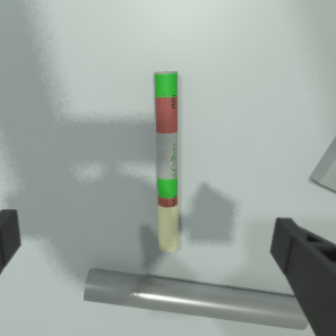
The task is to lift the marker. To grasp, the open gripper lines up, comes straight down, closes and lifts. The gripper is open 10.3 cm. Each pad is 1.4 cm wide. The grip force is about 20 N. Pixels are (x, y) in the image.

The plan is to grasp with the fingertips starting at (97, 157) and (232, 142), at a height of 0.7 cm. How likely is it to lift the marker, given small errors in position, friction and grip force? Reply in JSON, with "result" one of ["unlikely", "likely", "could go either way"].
{"result": "likely"}
